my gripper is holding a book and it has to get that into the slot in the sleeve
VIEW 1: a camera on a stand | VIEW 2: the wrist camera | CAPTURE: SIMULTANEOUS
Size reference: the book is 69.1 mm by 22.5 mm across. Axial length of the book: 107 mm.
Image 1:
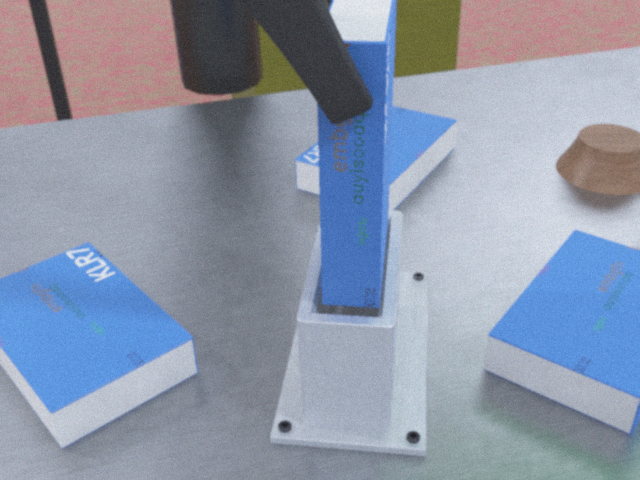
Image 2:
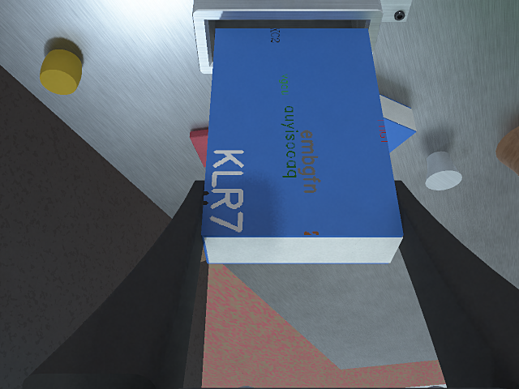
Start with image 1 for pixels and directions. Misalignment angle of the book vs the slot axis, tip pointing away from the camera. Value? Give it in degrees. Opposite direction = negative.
0.0

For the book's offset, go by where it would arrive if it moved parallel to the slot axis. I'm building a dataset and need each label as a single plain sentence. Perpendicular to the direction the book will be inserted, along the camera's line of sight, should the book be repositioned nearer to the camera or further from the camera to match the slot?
It should be repositioned nearer to the camera.

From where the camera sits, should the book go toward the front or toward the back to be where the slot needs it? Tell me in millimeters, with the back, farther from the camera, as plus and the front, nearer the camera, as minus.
-2 mm

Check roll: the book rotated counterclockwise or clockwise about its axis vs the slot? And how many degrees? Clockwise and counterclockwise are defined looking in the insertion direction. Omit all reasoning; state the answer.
0.0°

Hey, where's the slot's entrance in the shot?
[354, 260]

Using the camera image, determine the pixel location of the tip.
[358, 256]

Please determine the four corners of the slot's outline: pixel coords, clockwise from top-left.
[335, 214], [388, 217], [378, 314], [315, 310]

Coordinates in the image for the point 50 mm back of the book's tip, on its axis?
[359, 153]

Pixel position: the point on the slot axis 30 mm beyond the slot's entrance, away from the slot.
[354, 200]

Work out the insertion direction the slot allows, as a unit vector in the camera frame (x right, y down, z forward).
[0.02, 0.83, 0.56]

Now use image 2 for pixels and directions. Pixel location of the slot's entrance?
[285, 44]

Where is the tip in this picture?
[290, 47]

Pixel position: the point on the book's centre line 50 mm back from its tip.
[294, 128]

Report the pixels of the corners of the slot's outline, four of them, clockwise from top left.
[207, 22], [366, 22], [357, 64], [212, 64]

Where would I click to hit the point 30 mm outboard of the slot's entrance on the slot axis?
[287, 90]

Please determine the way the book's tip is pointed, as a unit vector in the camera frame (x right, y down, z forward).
[0.00, -0.84, 0.54]

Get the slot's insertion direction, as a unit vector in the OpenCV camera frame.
[0.00, -0.84, 0.54]

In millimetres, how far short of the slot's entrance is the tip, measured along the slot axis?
0 mm

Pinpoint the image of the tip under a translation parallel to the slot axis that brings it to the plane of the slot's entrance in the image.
[290, 46]

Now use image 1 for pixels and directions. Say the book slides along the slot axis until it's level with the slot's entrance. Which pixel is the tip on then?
[358, 257]

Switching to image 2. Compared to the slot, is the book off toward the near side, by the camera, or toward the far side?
Toward the far side, 1 mm.

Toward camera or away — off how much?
1 mm away from the camera.

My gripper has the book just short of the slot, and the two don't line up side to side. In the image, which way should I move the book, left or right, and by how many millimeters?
Left, 2 mm

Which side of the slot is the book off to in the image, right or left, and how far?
Right, 2 mm

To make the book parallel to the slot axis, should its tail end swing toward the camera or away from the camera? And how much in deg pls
Toward, 0.2°
